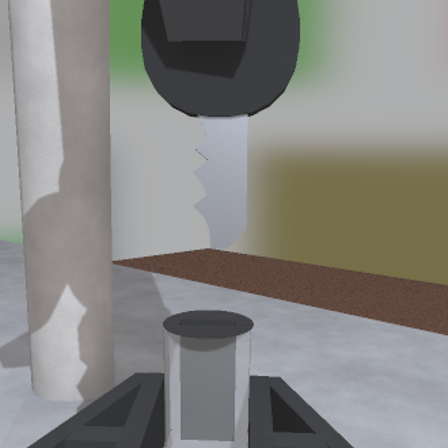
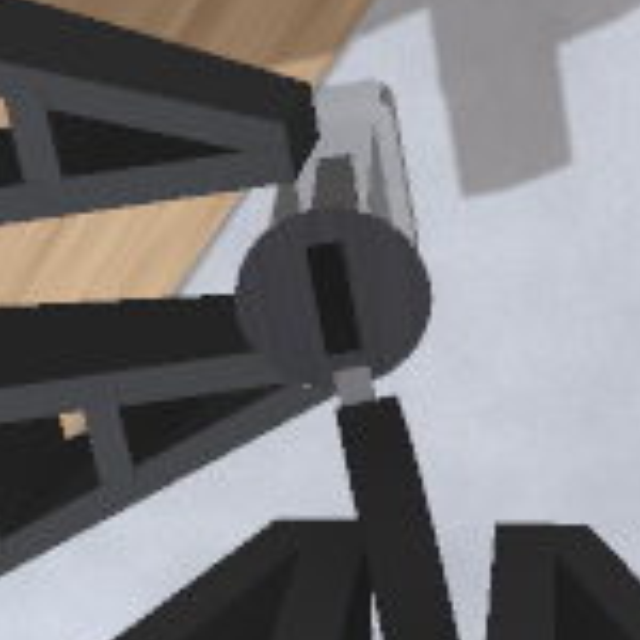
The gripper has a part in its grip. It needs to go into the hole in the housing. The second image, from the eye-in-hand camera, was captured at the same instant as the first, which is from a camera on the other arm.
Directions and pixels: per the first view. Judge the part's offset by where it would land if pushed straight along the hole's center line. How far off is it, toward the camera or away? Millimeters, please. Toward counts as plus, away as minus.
-1.4 mm
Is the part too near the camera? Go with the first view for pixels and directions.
No
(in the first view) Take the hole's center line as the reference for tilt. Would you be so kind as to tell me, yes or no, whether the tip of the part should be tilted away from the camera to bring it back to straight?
Yes
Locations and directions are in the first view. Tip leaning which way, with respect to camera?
Toward the camera.
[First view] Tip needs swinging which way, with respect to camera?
Away from the camera.
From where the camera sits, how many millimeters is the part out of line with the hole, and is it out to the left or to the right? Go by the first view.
1.6 mm, to the right
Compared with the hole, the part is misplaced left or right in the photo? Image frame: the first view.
Right
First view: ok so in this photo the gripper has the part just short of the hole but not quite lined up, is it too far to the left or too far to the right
too far to the right
